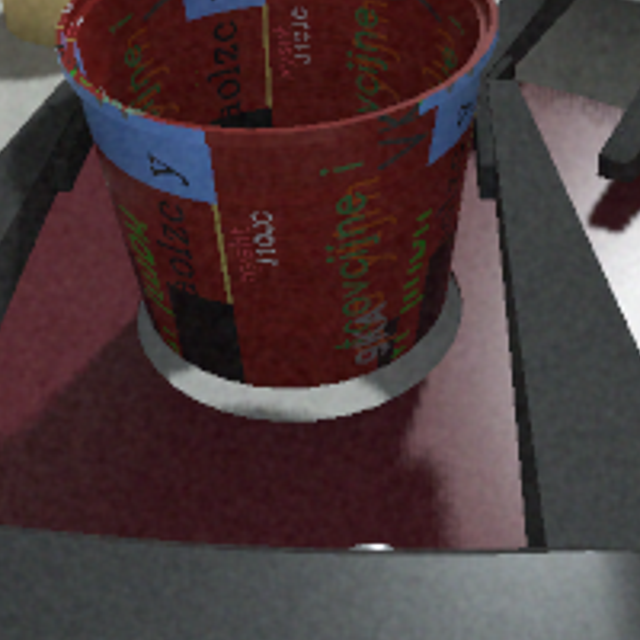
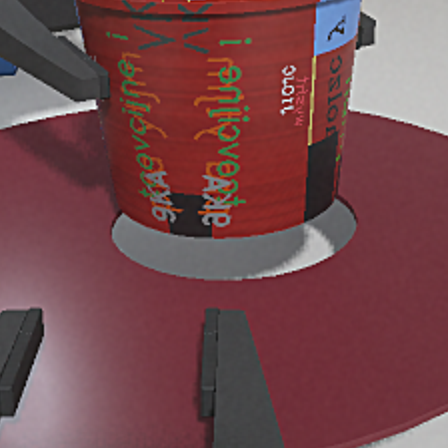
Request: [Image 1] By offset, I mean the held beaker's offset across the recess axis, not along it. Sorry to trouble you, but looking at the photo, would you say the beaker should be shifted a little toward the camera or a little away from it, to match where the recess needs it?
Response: away
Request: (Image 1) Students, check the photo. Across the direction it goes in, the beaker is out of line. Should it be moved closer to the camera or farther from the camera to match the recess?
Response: Farther
